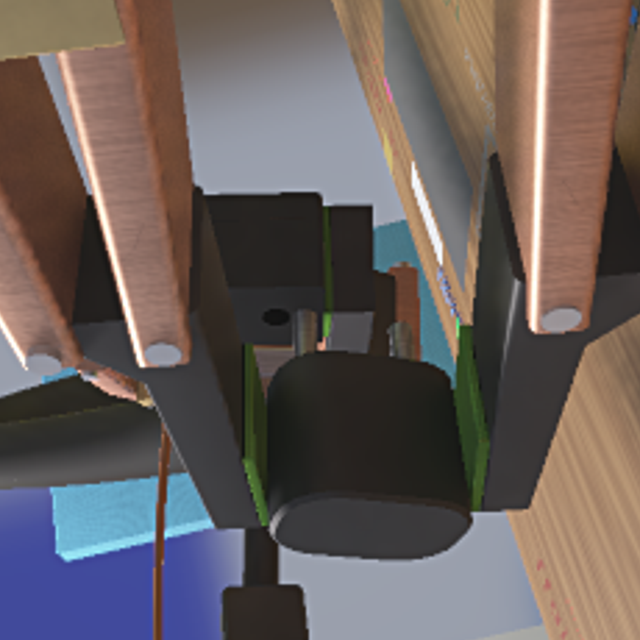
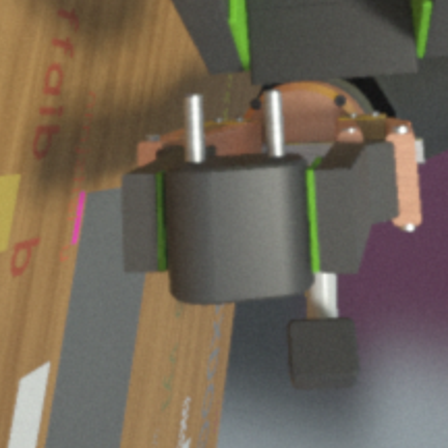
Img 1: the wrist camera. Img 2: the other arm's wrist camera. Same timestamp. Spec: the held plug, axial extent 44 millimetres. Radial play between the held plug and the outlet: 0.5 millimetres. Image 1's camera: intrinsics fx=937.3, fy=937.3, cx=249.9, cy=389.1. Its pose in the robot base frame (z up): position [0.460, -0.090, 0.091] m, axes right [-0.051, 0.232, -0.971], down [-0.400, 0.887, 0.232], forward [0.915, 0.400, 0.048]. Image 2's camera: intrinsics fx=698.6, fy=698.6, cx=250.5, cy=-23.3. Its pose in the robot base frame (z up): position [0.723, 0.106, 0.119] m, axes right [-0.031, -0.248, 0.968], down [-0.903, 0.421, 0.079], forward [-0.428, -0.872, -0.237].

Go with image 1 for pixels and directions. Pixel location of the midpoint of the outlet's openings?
[227, 318]

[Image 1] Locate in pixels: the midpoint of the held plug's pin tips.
[352, 320]

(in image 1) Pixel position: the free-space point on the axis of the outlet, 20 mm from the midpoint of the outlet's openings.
[223, 406]

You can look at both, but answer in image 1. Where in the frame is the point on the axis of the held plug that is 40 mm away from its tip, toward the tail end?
[368, 510]

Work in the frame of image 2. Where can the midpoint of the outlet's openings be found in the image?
[333, 78]

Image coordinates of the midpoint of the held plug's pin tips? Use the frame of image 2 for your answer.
[232, 92]

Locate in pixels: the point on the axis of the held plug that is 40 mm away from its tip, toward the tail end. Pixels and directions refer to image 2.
[241, 268]

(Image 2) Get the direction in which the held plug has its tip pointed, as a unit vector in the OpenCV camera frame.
[-0.05, -0.99, 0.13]

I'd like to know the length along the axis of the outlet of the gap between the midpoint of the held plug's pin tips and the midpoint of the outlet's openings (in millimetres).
1.3 mm

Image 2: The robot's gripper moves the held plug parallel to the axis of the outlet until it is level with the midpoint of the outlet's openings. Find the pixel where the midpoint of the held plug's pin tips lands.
[232, 86]

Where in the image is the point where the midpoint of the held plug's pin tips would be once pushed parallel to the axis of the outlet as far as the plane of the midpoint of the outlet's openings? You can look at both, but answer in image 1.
[352, 315]

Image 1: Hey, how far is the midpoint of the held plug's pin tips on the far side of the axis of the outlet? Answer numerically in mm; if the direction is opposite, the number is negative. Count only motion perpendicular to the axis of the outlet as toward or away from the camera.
-0.7

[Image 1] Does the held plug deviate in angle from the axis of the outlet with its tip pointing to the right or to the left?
left

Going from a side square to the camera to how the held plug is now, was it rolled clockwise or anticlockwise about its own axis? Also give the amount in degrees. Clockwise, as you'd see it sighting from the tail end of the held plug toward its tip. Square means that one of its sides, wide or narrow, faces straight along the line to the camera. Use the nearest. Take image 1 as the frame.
clockwise, 20.2°

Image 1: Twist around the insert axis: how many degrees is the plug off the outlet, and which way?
14.9°, clockwise

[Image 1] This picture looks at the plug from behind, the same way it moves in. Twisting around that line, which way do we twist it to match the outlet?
Counterclockwise.

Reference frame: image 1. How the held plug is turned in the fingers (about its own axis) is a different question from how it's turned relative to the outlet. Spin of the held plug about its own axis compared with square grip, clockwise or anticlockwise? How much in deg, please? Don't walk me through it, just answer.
clockwise, 19.7°

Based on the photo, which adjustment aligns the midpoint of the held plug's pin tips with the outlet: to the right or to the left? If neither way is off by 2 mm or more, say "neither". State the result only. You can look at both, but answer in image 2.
right

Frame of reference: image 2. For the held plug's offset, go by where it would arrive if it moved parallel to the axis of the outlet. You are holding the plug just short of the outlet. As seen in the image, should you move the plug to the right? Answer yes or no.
Yes
